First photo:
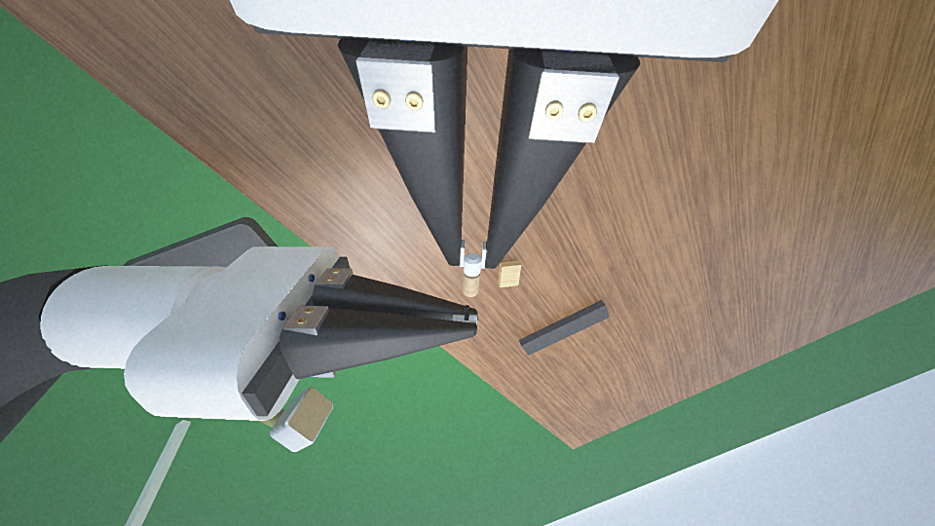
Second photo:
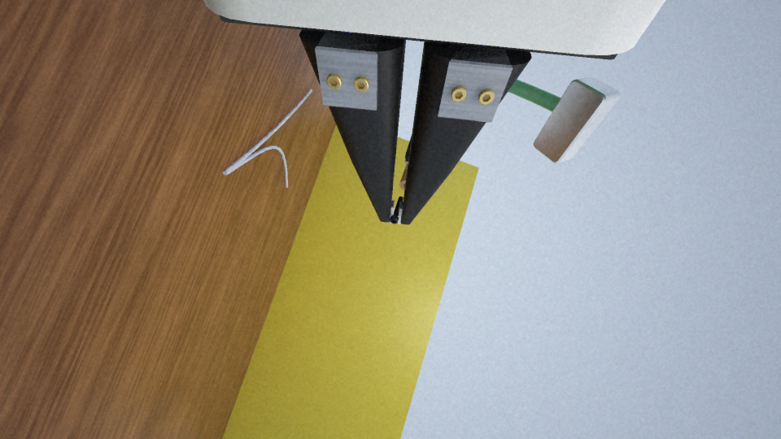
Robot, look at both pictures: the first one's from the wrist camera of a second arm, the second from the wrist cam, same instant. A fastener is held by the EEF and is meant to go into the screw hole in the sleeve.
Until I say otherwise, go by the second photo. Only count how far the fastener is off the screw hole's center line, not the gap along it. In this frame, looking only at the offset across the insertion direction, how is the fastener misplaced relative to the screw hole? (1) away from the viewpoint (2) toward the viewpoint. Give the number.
2
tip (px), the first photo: (467, 306)
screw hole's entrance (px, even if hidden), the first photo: (470, 291)
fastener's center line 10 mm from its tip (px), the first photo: (466, 318)
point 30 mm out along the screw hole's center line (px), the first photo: (467, 326)
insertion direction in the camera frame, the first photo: [0.04, -0.74, -0.67]
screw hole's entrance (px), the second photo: (405, 185)
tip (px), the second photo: (401, 197)
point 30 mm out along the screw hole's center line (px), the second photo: (395, 218)
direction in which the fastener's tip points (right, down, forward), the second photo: [0.23, -0.72, 0.66]
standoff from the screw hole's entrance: 13.2 mm
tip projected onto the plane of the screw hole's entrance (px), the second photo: (405, 184)
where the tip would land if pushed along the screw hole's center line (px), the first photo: (468, 290)
